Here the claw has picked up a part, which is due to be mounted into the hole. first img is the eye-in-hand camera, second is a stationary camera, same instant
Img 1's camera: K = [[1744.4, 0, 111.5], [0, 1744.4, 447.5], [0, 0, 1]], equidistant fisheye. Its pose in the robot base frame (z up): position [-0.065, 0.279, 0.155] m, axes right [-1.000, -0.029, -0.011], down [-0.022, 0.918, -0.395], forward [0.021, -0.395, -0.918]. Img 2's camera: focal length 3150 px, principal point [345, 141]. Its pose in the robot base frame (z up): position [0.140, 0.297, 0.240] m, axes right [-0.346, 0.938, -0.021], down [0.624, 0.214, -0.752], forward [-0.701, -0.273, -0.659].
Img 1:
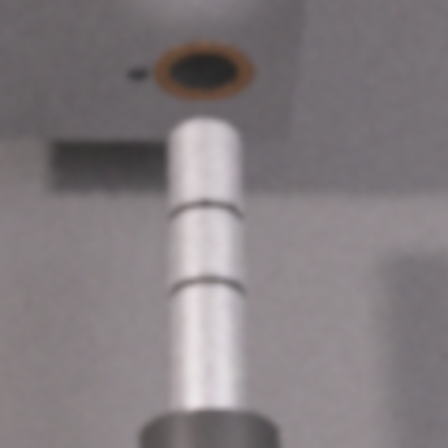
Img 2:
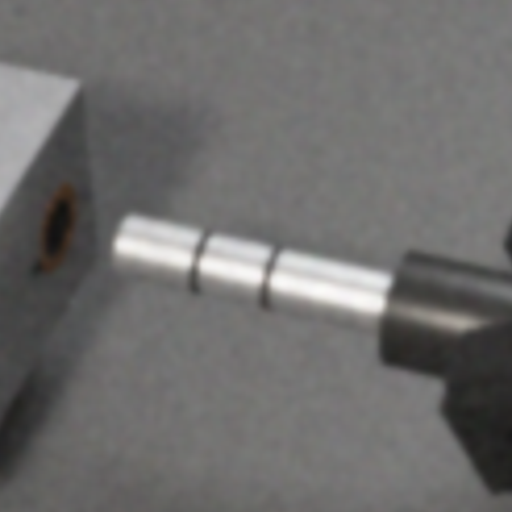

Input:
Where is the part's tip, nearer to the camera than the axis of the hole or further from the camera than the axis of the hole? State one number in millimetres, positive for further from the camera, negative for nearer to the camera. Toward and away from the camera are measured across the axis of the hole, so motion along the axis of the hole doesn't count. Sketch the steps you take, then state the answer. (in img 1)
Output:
Img 1: tip at [204, 132], hole at [203, 72]
Img 2: tip at [117, 243], hole at [57, 228]
Let g be the gap along the axis, d the offset away from img 1's camera, and s the offset to the right in img 1
s ≈ 0.0 mm
In img 1 it looks 5.5 mm out along the axis: 0.81 g + 0.58 d = 5.5
In img 2 it looks 0.1 mm across the axis (down is positive): 0.66 d - 0.75 s = 0.1
Solving: g = 6.7 mm, d = 0.2 mm
Answer: 0.2
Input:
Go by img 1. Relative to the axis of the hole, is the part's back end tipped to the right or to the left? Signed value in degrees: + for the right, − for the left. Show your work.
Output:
Tip at [204, 132]
20 mm back along its center line: [208, 328]
If it were straight, that would be at [207, 327]
The difference has a component of 0.9 px to the right
At about 11.73 px/mm, that's 0.9 / 11.73 = 0.1 mm
Its back end leans asin(0.1 / 20) = 0° that way
Answer: 0
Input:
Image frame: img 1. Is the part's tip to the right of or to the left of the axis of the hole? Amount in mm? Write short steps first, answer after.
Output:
Tip at [204, 132], hole at [203, 72]
Gap along the axis ≈ 6.6 mm
Pushed straight in, it lands at [203, 72]
Its miss has a component of 0.2 px to the left
Scale that way ≈ 10.81 px/mm
Offset = 0.2 / 10.81 = 0.0 mm
Answer: 0.0 mm
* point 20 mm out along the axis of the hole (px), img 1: [206, 259]
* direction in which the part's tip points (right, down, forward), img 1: [0.01, -0.92, 0.39]
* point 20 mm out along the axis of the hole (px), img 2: [240, 270]
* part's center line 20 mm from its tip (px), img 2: [303, 285]
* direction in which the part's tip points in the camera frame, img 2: [-0.94, -0.21, 0.26]
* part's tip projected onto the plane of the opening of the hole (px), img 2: [58, 229]
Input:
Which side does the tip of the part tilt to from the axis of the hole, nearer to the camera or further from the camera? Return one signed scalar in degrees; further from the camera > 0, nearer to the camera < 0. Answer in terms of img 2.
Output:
0
